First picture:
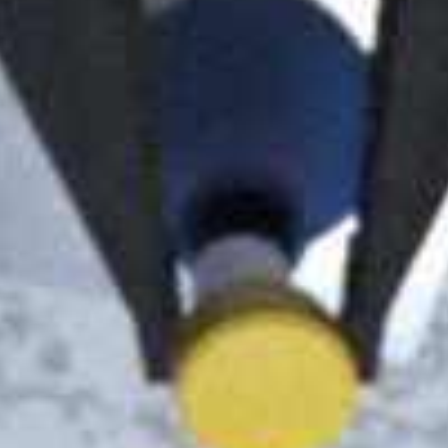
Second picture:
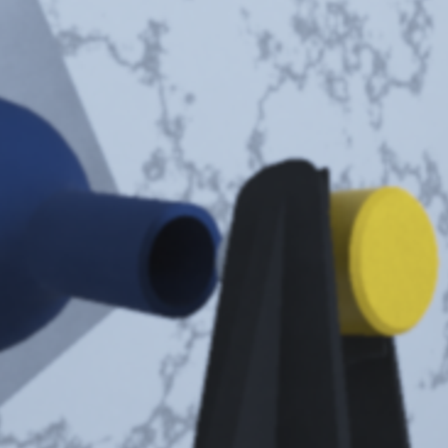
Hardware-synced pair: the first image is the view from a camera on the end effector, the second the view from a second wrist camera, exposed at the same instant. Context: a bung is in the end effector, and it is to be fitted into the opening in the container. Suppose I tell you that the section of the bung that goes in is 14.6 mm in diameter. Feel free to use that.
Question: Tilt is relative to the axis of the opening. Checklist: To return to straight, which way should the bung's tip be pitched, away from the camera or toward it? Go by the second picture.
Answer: The tip should be pitched 3° toward the camera.

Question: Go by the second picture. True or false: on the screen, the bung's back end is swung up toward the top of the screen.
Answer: True

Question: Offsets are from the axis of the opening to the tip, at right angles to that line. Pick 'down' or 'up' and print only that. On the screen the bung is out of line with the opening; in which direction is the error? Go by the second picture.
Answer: up

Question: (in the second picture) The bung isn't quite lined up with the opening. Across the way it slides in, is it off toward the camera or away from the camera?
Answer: away

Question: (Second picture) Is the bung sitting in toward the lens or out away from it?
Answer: out
